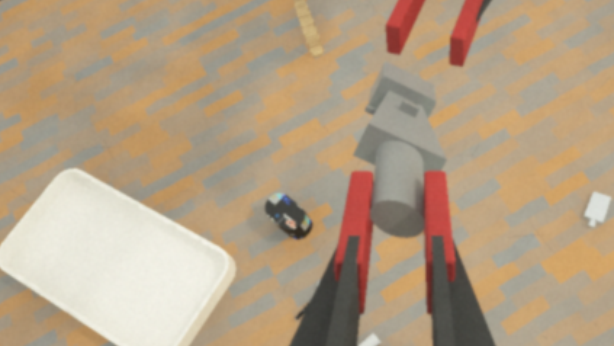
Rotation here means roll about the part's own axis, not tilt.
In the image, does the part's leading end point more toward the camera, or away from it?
away
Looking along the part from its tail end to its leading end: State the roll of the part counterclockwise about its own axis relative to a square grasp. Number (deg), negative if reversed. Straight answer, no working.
-27
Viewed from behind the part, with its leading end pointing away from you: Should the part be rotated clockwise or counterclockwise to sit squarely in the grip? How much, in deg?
counterclockwise, 27°
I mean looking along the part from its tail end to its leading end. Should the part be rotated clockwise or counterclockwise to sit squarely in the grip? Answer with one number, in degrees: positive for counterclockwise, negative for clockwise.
27
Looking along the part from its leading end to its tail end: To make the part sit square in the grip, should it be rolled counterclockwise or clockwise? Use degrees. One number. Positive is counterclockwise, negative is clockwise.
-27
